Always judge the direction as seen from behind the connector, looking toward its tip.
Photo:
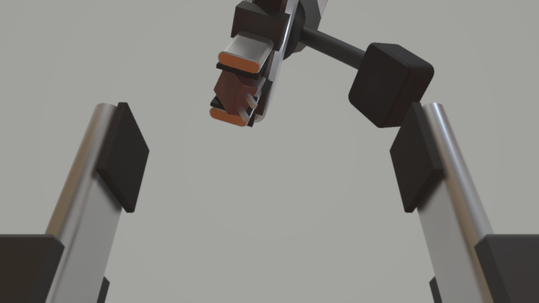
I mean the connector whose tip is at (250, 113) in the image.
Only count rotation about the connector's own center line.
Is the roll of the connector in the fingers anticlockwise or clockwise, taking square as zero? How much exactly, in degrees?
13 degrees anticlockwise

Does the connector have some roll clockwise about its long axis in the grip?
No
